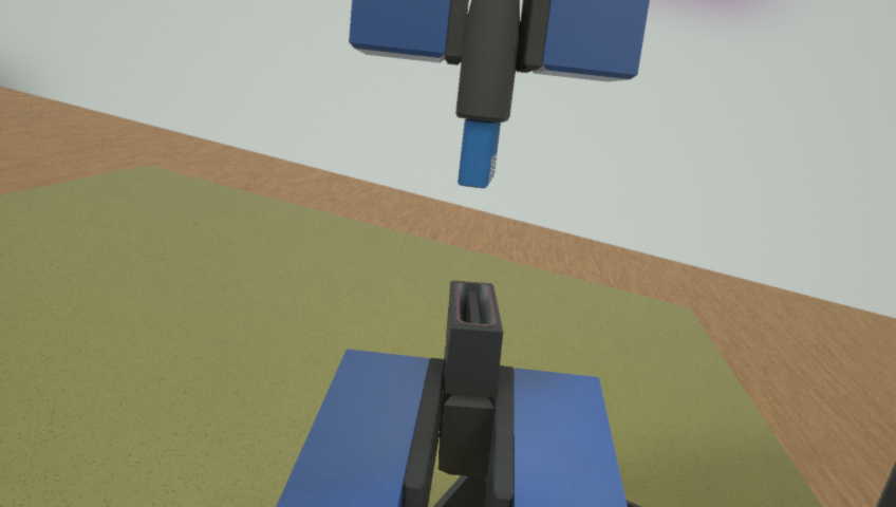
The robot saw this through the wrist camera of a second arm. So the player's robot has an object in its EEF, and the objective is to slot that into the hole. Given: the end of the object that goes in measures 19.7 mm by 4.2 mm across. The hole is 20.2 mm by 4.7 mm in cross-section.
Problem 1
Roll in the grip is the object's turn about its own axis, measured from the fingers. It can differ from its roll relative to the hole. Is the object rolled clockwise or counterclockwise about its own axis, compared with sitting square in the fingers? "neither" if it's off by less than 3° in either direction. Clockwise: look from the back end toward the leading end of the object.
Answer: Clockwise
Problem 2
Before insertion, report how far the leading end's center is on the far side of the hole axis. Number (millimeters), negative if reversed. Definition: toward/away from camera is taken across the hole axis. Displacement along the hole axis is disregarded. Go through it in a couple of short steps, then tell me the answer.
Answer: Leading end at [477, 180], hole at [474, 302]
Gap along the axis ≈ 18.3 mm
Pushed straight in, it lands at [466, 295]
Its miss has a component of 5.3 px to the far side
Scale that way ≈ 1.94 px/mm
Offset = 5.3 / 1.94 = 2.7 mm
=> 2.7
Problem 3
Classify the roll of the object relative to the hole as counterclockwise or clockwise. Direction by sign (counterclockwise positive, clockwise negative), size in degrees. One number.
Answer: -7
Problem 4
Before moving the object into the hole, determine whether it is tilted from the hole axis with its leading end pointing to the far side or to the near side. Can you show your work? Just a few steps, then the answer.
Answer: If it were straight, the object would be seen about 82° from end-on
It's seen about 84° from end-on
Its back end leans 84 - 82 = 2° to the far side, so its leading end points to the near side
=> Near side
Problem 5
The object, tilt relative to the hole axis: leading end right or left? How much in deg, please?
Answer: 1° left
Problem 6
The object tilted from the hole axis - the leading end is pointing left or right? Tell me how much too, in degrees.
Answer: 1° left
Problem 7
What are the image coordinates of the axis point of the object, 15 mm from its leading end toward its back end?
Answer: [489, 78]
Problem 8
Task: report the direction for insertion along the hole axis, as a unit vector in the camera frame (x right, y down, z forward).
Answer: [-0.08, 0.97, 0.24]
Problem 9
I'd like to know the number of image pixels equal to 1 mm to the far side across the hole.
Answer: 2.0
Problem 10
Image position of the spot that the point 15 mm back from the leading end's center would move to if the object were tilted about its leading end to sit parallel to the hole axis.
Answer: [486, 78]
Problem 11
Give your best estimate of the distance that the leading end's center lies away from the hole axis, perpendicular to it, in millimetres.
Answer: 3.1
